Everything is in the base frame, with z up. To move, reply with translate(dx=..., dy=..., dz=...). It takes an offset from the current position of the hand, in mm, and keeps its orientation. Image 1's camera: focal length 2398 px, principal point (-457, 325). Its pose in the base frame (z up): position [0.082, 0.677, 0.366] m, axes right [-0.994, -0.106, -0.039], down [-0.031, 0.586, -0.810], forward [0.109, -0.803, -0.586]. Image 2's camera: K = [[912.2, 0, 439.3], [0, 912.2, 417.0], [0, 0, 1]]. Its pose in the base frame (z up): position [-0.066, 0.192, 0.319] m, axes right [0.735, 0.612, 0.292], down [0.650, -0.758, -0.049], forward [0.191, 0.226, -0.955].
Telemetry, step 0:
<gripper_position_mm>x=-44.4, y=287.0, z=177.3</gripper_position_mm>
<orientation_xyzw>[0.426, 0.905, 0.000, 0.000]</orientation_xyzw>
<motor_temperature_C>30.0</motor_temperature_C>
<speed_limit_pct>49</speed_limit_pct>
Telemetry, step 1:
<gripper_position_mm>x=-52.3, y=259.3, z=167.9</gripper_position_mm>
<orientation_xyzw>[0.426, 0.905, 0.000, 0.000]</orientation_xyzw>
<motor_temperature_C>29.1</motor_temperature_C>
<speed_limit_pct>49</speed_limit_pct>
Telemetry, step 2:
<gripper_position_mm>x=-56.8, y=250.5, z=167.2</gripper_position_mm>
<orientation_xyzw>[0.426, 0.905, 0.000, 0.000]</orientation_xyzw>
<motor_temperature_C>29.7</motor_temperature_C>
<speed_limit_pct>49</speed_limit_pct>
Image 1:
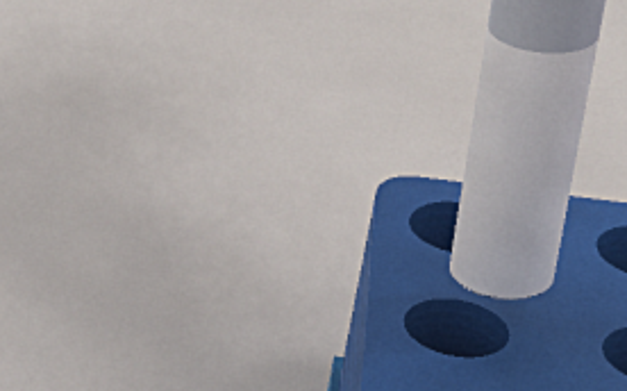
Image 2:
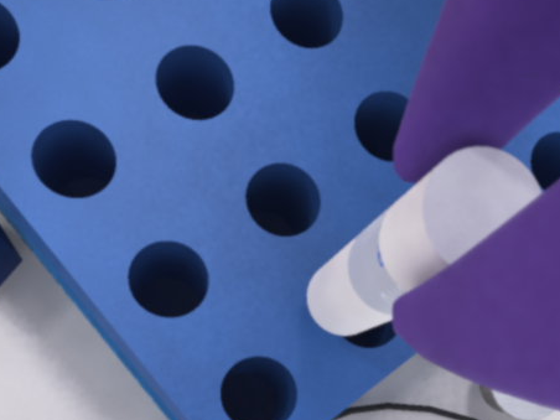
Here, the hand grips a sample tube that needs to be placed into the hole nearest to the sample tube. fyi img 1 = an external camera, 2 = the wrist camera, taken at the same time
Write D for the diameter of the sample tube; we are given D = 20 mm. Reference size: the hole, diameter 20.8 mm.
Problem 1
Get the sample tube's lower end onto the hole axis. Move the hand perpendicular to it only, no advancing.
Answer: translate(dx=7.9, dy=4.6, dz=0.0)
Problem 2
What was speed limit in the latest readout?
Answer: 49%
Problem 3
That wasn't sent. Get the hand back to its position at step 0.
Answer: translate(dx=12.4, dy=36.5, dz=10.1)
